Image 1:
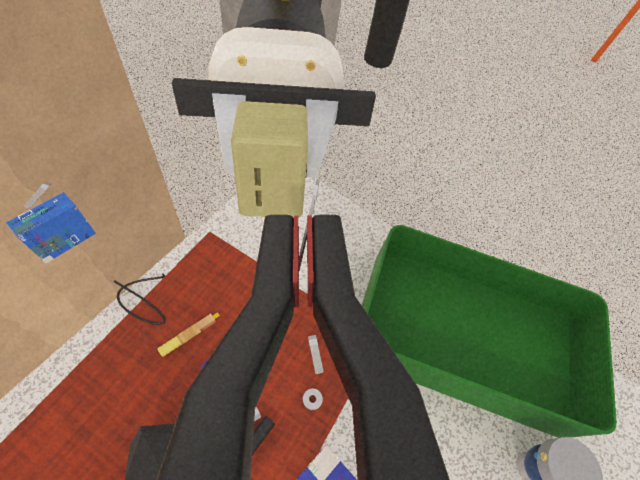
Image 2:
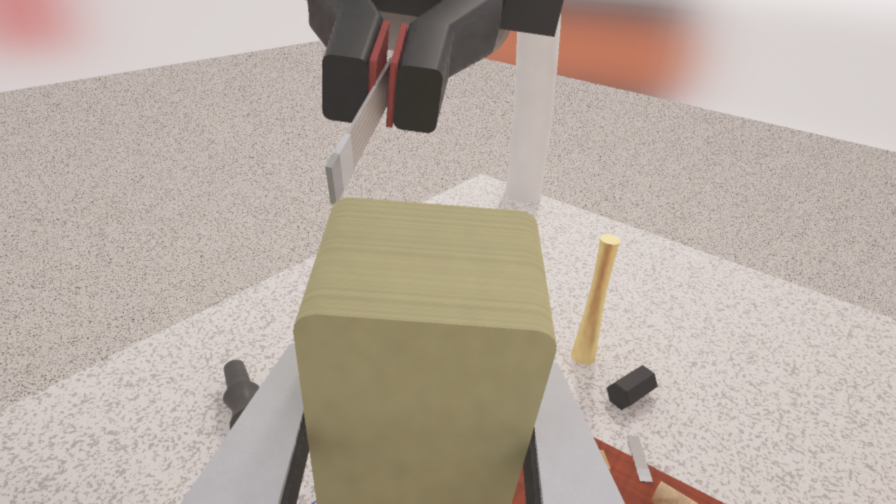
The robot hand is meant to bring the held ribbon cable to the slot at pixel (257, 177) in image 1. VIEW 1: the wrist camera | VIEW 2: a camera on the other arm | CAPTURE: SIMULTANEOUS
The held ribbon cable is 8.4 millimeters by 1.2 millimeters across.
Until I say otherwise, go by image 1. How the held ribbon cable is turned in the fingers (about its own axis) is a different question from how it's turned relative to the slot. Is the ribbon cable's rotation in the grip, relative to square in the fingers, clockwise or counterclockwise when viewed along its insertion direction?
Clockwise
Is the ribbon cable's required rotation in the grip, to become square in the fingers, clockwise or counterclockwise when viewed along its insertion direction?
Counterclockwise
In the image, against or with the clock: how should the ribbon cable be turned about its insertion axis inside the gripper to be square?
against the clock
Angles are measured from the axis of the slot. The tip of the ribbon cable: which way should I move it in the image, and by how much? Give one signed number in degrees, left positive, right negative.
10°
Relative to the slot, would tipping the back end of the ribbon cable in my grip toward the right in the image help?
Yes
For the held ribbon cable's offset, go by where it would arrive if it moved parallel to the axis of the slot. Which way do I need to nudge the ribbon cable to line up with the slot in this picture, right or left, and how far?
Left, 23 mm
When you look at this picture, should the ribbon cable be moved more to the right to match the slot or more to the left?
left
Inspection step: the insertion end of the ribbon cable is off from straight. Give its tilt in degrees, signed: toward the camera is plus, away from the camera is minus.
-7°
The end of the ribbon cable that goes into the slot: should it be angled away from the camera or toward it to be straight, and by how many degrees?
Toward the camera, 7°
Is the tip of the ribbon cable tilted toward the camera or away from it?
away
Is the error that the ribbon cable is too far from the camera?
No
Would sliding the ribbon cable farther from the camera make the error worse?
No
